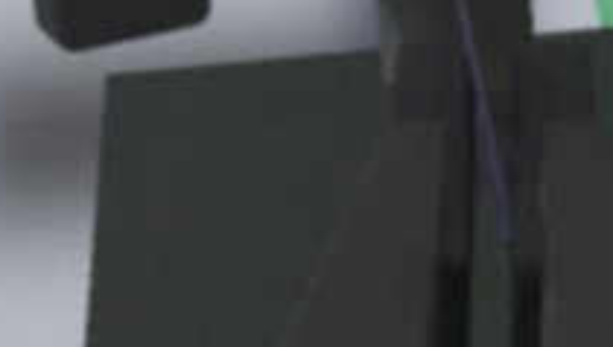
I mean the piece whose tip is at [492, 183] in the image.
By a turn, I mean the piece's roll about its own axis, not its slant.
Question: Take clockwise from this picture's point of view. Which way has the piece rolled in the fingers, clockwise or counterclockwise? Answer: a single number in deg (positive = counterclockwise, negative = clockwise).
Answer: 13

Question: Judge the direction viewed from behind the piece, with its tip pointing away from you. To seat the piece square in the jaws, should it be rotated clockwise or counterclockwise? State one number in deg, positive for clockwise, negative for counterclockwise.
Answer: 13

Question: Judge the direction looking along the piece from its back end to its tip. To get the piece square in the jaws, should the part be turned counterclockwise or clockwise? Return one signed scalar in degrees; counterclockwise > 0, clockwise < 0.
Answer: -13

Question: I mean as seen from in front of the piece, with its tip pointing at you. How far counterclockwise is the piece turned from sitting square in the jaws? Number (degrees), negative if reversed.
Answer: -13
